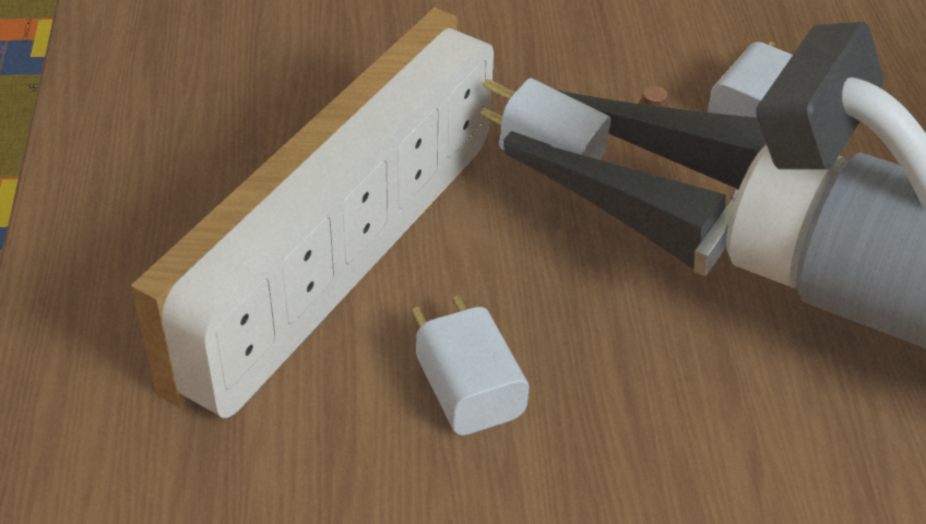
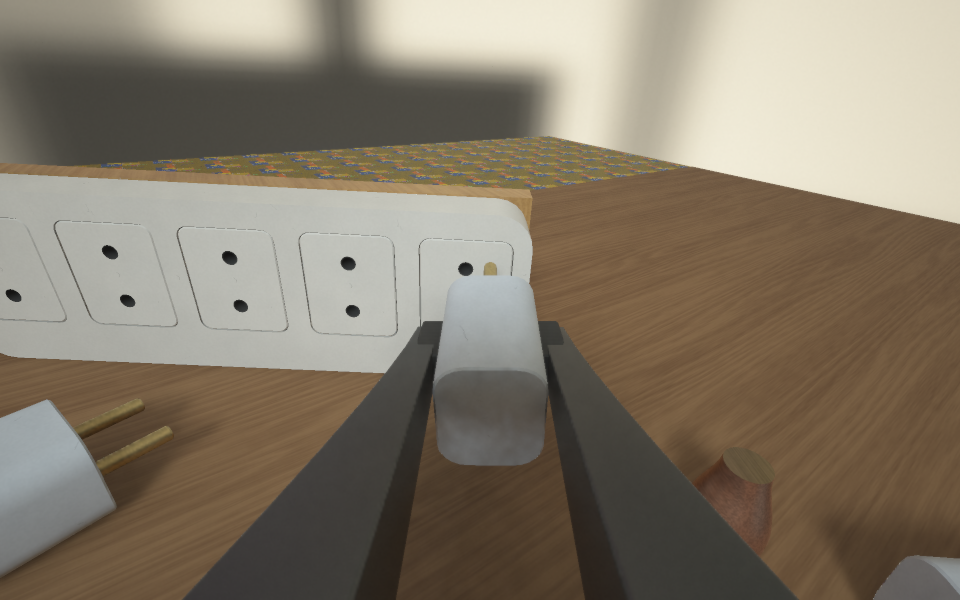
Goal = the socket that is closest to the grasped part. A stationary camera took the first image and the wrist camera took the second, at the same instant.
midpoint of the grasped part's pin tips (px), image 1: [483, 96]
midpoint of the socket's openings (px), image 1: [466, 109]
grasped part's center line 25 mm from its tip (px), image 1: [528, 119]
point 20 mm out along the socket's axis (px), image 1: [503, 125]
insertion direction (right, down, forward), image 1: [-0.85, -0.41, 0.34]
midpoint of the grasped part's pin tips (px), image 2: [490, 291]
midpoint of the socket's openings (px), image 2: [464, 293]
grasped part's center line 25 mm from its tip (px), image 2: [490, 333]
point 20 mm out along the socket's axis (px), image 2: [462, 321]
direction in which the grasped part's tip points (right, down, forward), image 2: [0.02, -0.53, 0.85]
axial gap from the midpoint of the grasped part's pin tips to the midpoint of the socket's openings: 3.4 mm
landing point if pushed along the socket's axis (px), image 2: [490, 286]
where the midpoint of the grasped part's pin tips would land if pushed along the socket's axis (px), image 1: [477, 94]
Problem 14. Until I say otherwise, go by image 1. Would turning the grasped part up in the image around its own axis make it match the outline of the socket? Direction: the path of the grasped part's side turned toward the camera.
yes
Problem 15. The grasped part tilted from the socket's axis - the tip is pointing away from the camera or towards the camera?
towards
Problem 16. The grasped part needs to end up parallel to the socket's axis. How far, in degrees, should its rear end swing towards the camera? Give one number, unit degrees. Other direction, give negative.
2.5
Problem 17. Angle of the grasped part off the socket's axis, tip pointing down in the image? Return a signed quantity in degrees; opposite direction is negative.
-3.4
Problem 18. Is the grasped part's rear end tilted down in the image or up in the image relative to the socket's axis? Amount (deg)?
3.4° down
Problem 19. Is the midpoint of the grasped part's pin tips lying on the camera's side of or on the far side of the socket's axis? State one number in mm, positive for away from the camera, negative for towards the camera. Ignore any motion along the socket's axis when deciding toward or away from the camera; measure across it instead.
4.2
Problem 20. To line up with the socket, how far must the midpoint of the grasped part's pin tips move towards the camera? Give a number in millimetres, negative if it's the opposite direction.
4.2
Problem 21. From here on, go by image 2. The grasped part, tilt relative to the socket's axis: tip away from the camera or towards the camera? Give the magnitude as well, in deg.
4.1° towards
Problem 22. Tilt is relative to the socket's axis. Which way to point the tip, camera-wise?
Away from the camera.
